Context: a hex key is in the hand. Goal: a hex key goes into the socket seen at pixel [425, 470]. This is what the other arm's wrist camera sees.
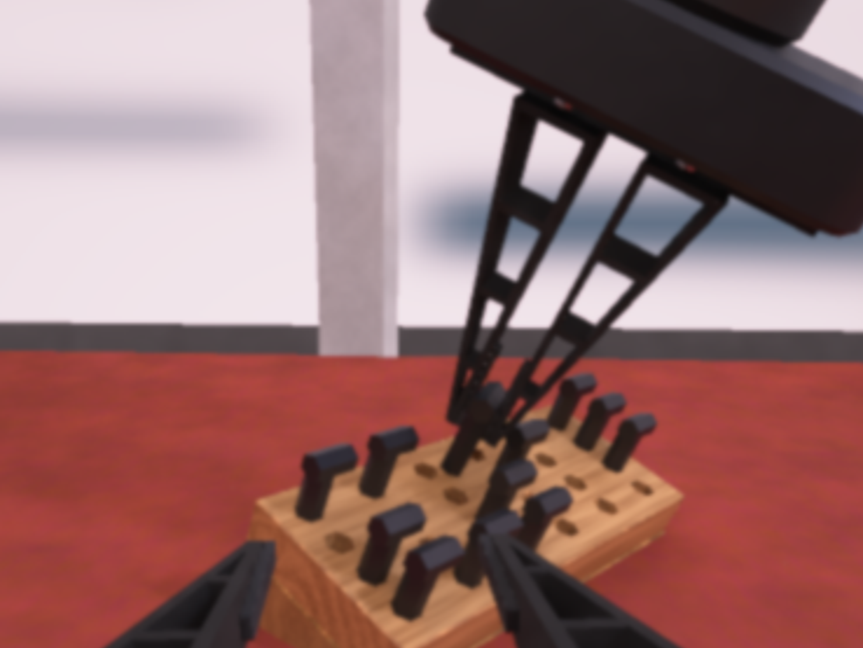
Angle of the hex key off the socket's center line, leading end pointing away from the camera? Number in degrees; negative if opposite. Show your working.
Leading end at (450, 469)
30 mm back along its center line: (484, 407)
If it were straight, that would be at (478, 403)
The difference has a component of 2.1 px closer to the camera
At about 1.33 px/mm, that's 2.1 / 1.33 = 1.6 mm
Its rear end leans asin(1.6 / 30) = 3° that way, so its leading end points farther from the camera
=> +3
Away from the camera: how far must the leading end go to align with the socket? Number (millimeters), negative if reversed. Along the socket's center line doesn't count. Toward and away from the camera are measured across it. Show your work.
Leading end at (450, 469), socket at (425, 470)
Gap along the axis ≈ 0.5 mm
Pushed straight in, it lands at (450, 470)
Its miss has a component of 9.0 px farther from the camera
Scale that way ≈ 1.46 px/mm
Offset = 9.0 / 1.46 = 6.2 mm
=> -6.2
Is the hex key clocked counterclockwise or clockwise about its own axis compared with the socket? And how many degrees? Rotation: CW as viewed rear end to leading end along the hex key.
Hard to tell from this view: probably between 10° counterclockwise and 48° counterclockwise. A closer look or another angle would help.
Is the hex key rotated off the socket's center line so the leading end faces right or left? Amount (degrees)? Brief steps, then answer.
Leading end at (450, 469)
30 mm back along its center line: (484, 407)
If it were straight, that would be at (478, 403)
The difference has a component of 6.7 px right
At about 2.86 px/mm, that's 6.7 / 2.86 = 2.3 mm
Its rear end leans asin(2.3 / 30) = 4° that way, so its leading end points left
=> left, 4°
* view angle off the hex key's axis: 55°
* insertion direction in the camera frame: [-0.27, 0.76, 0.60]
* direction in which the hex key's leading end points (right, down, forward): [-0.32, 0.70, 0.64]
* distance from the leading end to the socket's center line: 10.4 mm
